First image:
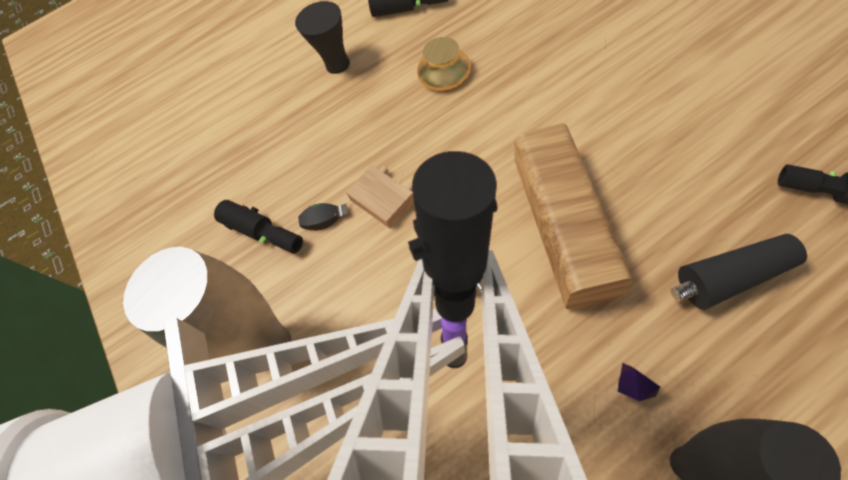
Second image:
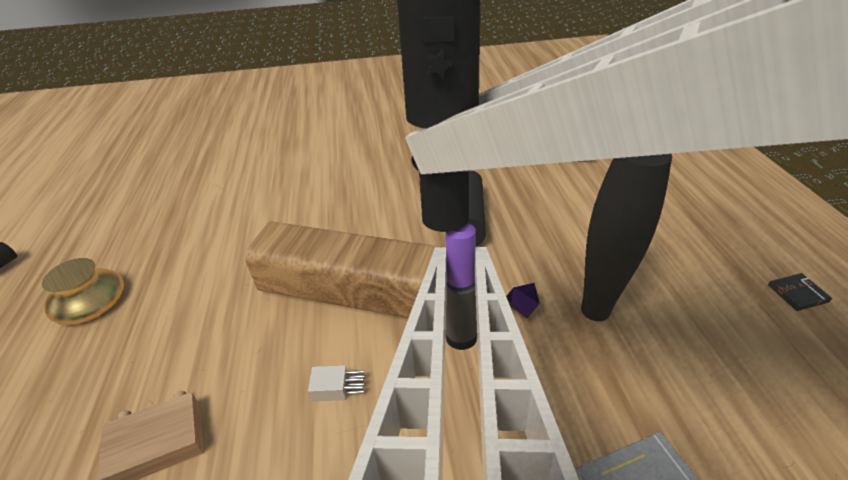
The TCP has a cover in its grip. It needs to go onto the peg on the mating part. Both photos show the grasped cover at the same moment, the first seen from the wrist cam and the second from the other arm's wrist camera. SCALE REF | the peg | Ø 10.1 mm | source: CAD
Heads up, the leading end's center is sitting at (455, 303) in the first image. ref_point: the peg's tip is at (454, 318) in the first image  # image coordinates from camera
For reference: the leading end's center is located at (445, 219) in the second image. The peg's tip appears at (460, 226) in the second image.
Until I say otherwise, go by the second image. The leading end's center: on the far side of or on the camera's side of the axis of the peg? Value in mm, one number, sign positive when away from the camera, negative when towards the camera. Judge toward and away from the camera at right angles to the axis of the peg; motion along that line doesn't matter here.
3
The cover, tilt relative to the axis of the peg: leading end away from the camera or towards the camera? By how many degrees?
0 degrees
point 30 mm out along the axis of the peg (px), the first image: (453, 287)
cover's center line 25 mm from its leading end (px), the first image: (454, 276)
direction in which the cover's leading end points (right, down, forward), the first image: [0.06, 0.49, 0.87]
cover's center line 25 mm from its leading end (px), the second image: (443, 150)
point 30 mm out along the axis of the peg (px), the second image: (459, 141)
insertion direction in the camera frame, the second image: [0.05, 0.82, 0.57]
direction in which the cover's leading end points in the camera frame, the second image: [0.05, 0.82, 0.57]
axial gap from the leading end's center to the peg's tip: 1 mm
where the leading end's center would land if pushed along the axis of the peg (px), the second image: (445, 222)
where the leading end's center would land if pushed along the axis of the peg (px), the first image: (455, 304)
